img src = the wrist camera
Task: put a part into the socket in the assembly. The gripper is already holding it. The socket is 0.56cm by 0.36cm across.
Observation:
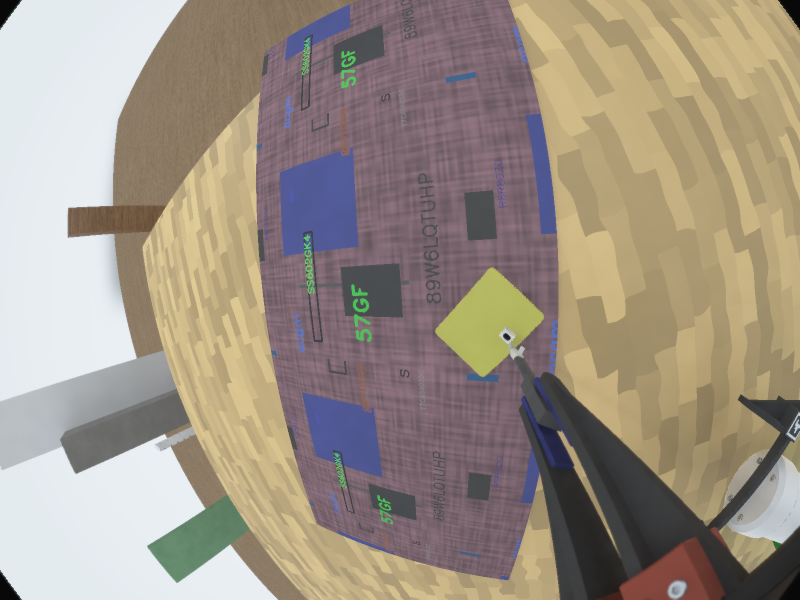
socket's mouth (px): (506, 337)
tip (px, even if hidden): (511, 346)
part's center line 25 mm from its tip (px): (520, 361)
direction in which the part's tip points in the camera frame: [0.16, -0.17, 0.97]
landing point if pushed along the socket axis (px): (511, 345)
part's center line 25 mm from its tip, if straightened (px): (507, 360)

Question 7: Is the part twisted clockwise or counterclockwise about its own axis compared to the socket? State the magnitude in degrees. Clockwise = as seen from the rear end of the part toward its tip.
Can't tell exactly from this view: probably between 2° counterclockwise and 34° counterclockwise. A closer look or another angle would help.

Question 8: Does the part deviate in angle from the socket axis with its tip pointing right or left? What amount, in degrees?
left, 15°

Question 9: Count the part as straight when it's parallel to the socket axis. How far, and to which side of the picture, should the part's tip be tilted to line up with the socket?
15° to the right

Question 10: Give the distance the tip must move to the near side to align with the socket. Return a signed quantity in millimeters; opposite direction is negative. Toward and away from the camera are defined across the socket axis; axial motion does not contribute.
4

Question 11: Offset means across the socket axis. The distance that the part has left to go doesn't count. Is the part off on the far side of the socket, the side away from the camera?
Yes

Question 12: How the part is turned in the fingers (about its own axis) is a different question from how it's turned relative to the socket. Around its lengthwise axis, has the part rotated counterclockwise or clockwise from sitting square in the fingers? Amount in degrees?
Can't tell exactly from this view: somewhere between 15° clockwise and 17° counterclockwise. I'd look again from closer, or from another side.

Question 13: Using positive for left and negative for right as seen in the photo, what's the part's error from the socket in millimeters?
-4 mm

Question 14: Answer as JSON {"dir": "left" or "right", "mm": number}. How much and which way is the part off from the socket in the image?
{"dir": "right", "mm": 4}
